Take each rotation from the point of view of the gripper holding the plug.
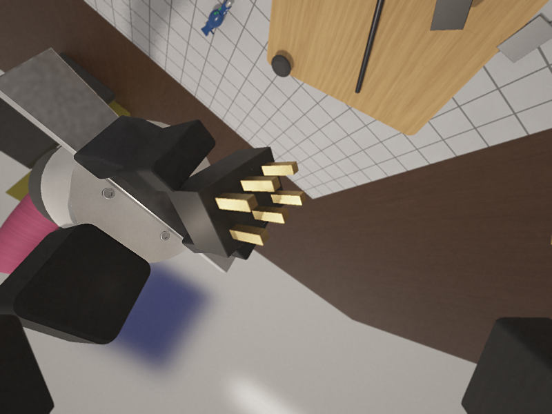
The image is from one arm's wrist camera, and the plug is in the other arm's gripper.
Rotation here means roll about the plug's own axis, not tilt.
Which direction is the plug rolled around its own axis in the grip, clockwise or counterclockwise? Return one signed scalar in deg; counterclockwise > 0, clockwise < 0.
20
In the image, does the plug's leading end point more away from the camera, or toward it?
Toward
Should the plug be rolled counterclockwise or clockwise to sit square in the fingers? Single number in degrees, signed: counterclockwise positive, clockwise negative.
-20
